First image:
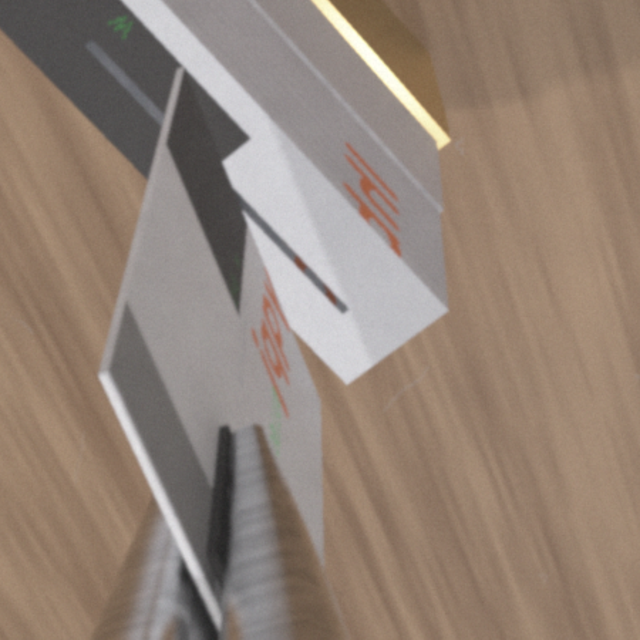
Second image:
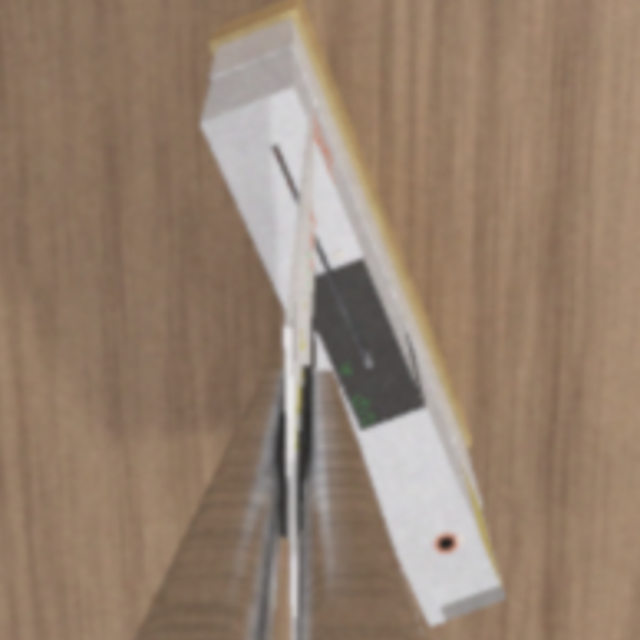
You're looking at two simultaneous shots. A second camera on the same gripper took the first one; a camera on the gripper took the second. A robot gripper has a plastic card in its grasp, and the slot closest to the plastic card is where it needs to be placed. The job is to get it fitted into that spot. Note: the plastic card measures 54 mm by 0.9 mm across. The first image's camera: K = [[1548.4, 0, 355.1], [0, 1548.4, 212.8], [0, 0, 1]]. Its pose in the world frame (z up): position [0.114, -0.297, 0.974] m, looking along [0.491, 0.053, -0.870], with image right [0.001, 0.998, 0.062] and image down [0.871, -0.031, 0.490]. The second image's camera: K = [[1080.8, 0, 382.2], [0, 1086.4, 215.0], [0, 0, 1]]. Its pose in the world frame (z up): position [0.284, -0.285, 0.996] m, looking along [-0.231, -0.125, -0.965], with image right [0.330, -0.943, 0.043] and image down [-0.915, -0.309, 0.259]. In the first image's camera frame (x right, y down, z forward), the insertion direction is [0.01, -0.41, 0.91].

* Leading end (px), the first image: (252, 242)
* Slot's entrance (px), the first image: (222, 182)
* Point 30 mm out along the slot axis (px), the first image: (200, 276)
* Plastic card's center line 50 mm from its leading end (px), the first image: (238, 422)
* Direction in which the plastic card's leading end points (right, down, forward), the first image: [-0.03, -0.38, 0.92]
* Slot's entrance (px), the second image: (324, 260)
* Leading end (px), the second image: (312, 244)
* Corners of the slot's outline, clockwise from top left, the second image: (272, 150), (279, 147), (371, 362), (365, 364)
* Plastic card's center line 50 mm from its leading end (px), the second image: (303, 372)
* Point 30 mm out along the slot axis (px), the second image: (329, 326)
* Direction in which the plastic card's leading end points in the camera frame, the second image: [-0.03, -0.38, 0.92]
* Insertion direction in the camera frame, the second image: [-0.08, -0.36, 0.93]
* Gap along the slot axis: 7.7 mm
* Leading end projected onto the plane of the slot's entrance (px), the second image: (311, 229)
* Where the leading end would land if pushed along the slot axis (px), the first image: (256, 219)
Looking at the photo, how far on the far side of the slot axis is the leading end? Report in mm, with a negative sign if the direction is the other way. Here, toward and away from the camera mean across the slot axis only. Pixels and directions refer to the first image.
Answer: 4.6
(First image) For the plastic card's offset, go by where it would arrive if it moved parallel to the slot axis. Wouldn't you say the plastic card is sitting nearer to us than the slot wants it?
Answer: No
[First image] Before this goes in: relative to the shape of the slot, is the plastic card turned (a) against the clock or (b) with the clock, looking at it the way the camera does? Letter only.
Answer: b
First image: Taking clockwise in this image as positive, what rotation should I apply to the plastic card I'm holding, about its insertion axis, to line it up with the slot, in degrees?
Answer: -21°
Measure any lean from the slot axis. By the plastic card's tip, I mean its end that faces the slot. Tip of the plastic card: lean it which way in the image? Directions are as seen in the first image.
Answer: Right
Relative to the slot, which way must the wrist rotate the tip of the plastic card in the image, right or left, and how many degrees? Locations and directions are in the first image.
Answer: Right, 2 degrees
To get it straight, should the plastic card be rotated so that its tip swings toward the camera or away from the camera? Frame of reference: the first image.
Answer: Toward the camera
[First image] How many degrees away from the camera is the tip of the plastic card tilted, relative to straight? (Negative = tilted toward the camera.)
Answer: 3°
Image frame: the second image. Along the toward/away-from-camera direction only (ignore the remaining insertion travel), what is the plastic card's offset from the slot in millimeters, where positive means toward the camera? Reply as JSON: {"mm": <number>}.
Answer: {"mm": 7.1}
